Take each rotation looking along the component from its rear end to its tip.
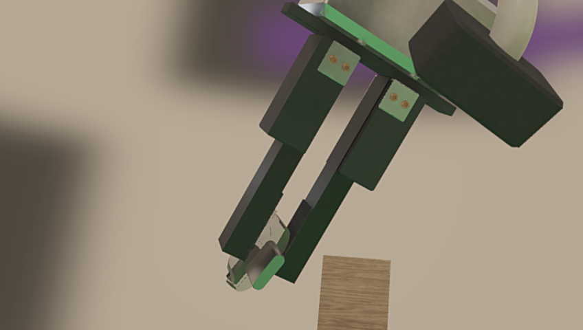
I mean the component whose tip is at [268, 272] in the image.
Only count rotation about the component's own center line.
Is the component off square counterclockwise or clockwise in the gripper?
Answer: counterclockwise
